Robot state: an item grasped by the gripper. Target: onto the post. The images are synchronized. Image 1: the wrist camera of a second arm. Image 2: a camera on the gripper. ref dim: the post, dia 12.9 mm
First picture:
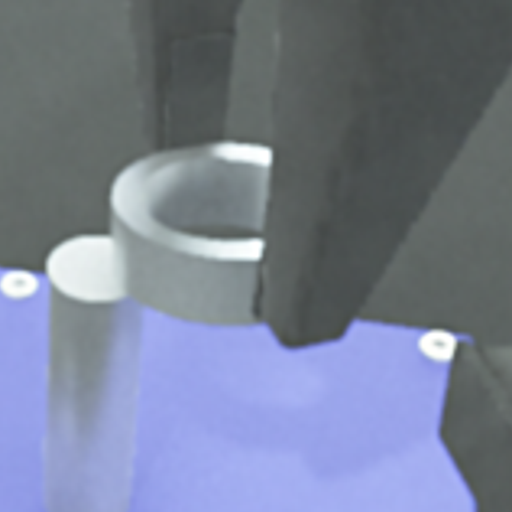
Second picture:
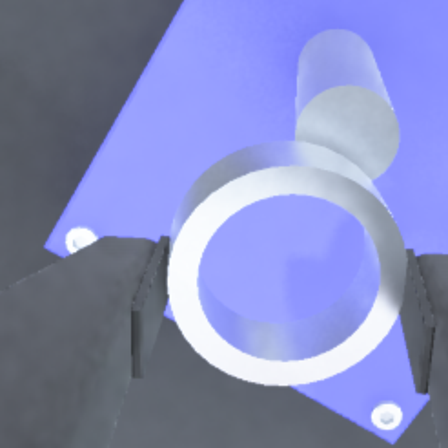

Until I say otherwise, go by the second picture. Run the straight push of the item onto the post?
No. Swing the item's rear end 7 degrees left, pivoting on its leading end. Move the item 9 mm right and 13 mm toward the camera. Then slide it straight on.
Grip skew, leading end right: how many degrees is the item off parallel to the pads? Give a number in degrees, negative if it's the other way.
-7
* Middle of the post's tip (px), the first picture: (98, 268)
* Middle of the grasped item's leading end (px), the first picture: (222, 266)
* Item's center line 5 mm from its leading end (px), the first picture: (224, 232)
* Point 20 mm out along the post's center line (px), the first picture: (104, 138)
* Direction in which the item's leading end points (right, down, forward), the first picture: [0.03, 0.84, 0.55]
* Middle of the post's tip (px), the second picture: (347, 137)
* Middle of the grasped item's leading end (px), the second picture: (280, 247)
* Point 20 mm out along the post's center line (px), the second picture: (355, 189)
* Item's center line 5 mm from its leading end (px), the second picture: (284, 263)
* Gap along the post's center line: 3 mm
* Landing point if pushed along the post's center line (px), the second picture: (281, 238)
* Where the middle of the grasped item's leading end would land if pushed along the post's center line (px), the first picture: (219, 284)
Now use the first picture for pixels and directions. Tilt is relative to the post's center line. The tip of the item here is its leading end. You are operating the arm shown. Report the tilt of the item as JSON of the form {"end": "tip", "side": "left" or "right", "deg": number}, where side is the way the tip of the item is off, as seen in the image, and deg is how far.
{"end": "tip", "side": "right", "deg": 2}
